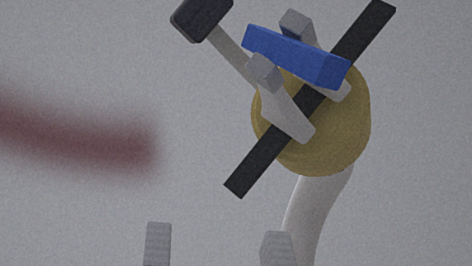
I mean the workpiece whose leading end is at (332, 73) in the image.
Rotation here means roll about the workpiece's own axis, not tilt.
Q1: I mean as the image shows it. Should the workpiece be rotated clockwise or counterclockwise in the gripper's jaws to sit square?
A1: clockwise
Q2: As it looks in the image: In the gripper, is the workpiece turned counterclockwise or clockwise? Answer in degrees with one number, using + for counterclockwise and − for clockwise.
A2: 24
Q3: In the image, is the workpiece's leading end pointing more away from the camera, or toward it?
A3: toward
